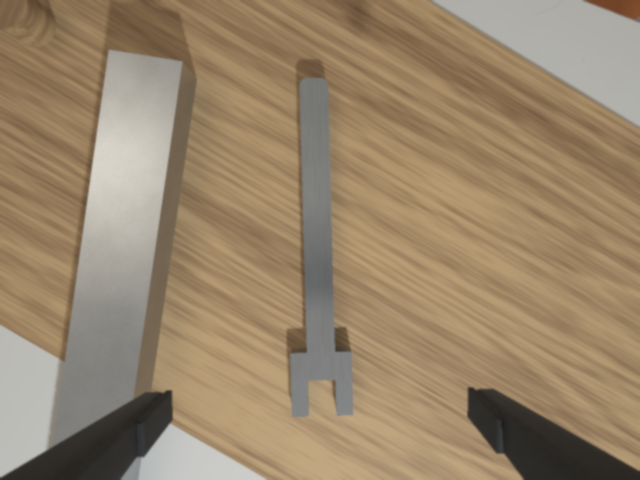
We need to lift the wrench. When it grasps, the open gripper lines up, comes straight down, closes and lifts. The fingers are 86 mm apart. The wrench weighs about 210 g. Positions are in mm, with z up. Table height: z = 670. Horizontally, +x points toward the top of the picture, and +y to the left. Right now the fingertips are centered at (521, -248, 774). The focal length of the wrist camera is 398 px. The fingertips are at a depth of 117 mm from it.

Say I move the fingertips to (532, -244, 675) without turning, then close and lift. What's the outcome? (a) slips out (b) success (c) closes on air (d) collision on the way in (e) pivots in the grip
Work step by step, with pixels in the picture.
Open fingertips: (232, 303) and (391, 302)
Their height above the table: 5 mm
Way in: clear.
The fingers overlap it by 3 mm from their tips.
Width at the pads: 14 mm
Once gripped, the pads press on it head-on.
Weight: about 210 g
Center of mass: (318, 264), 21 mm horizontally from the middle of where it's gripped
The pads can hold that.
Answer: b
